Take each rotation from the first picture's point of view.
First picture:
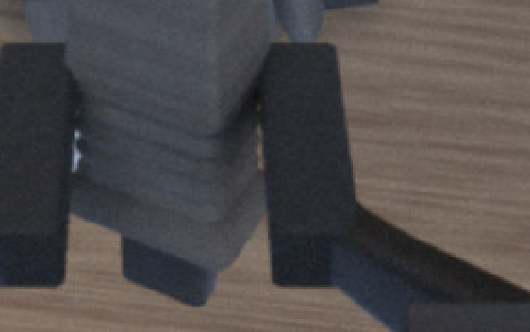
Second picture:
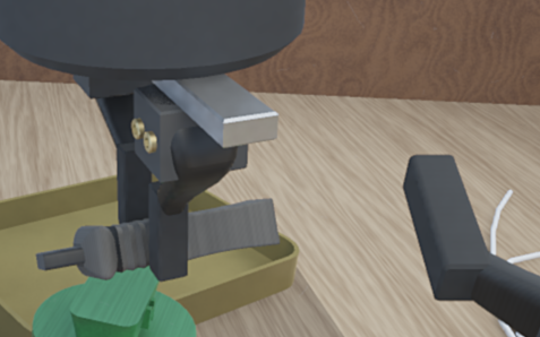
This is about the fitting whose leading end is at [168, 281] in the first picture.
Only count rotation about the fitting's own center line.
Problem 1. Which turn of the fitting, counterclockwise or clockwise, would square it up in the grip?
counterclockwise

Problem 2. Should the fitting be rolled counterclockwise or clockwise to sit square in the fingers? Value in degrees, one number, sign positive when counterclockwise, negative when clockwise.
28
